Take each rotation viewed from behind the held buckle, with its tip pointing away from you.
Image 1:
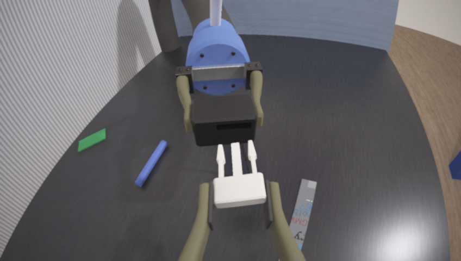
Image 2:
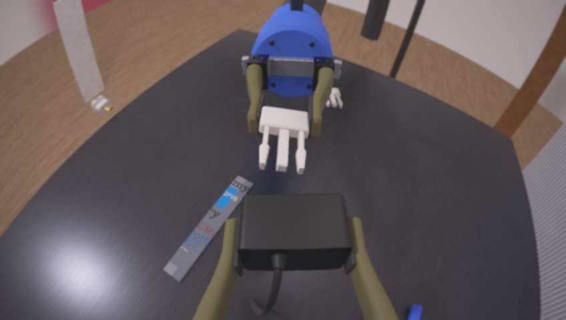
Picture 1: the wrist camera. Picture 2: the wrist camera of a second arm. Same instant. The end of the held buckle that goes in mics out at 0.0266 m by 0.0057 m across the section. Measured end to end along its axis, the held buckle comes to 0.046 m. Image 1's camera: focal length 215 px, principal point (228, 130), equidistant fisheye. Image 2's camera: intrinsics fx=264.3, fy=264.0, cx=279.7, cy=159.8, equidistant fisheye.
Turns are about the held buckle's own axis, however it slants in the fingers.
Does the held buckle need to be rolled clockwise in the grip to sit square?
Yes

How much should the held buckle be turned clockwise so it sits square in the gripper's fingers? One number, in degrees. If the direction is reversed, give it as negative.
9
